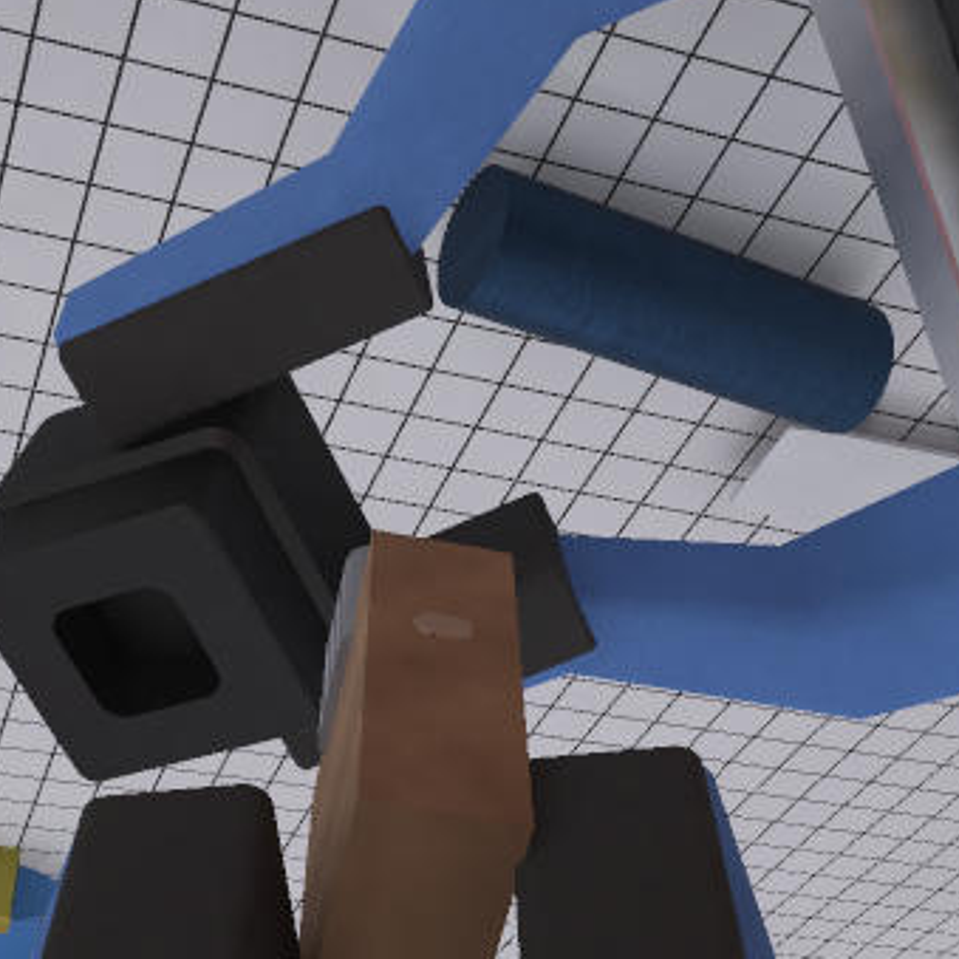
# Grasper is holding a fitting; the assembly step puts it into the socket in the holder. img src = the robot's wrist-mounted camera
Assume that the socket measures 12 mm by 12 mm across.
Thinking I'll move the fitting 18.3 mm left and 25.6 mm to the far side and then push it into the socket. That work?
Not yet. Tilt the fitting's back end 7 degrees left and 7 degrees to the far side, pivoting on its tip. Roll it 36 degrees counterclockwise, as seen from its back end. Then make that move, and guide it straight in.
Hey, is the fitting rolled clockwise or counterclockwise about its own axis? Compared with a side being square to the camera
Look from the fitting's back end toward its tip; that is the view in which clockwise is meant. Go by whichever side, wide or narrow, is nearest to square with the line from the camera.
clockwise
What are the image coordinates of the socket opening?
(136, 653)
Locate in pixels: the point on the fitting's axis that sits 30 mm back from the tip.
(403, 940)
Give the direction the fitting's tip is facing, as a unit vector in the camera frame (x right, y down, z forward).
[-0.01, -0.40, 0.92]
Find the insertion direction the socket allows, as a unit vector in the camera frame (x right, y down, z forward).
[0.15, -0.45, 0.88]
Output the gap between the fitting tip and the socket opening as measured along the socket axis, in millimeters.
13.6 mm
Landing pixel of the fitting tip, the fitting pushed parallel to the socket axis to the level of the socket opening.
(440, 503)
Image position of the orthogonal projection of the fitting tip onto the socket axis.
(80, 768)
